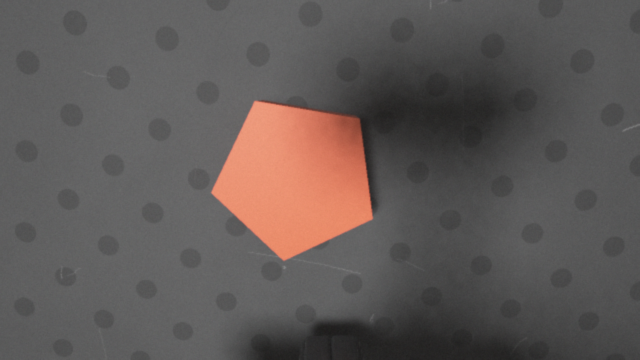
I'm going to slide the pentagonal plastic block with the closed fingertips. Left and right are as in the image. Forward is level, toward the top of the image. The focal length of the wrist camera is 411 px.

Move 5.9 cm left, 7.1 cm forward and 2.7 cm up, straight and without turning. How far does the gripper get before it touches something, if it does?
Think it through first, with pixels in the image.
Path of the gripper's tip: (331, 357) to (125, 193)
Height above the table: 1.3 cm to 4.0 cm
Nothing is in the way.
Answer: All the way
